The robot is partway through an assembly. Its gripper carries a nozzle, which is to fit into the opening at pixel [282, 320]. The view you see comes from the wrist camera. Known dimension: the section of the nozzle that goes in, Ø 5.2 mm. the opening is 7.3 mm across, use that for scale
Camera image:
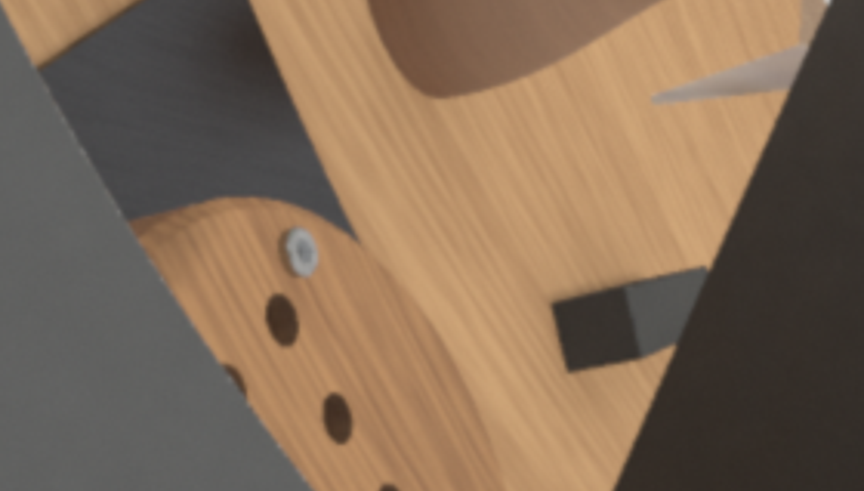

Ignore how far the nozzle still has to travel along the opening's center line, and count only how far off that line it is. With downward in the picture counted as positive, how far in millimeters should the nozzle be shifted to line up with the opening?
+15.2 mm

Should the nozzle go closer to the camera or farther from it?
Farther

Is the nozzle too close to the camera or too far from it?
Too close

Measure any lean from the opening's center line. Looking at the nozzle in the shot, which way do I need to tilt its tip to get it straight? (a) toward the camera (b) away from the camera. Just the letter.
b
